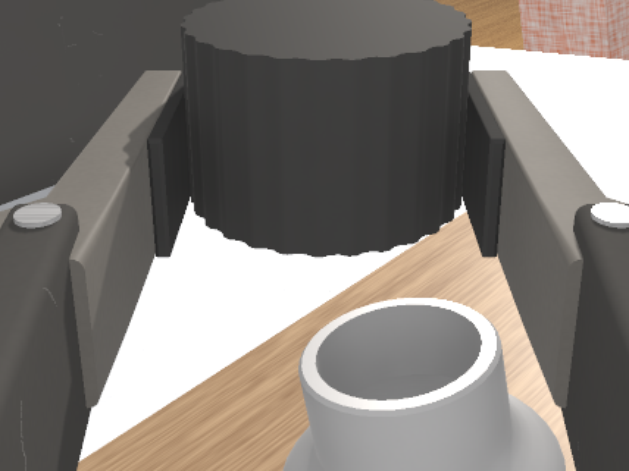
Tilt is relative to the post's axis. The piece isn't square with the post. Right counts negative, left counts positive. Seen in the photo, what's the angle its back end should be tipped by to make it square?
10°

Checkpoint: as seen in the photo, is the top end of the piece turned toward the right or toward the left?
right

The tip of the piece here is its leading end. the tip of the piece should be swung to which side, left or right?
right

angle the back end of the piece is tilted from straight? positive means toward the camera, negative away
+4°

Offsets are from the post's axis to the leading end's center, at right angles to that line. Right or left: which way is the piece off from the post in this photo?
It's off to the left.

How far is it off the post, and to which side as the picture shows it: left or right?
7.1 mm to the left

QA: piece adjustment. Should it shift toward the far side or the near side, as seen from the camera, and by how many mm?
Far side, 8.6 mm

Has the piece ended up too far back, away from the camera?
No
